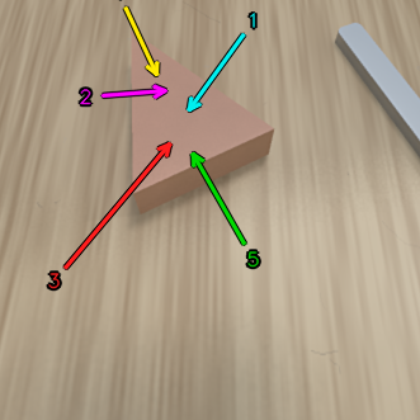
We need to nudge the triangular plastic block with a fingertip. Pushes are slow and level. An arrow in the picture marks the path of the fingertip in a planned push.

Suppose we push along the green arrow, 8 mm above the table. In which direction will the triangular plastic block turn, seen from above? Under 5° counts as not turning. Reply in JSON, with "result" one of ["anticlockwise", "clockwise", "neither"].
{"result": "neither"}
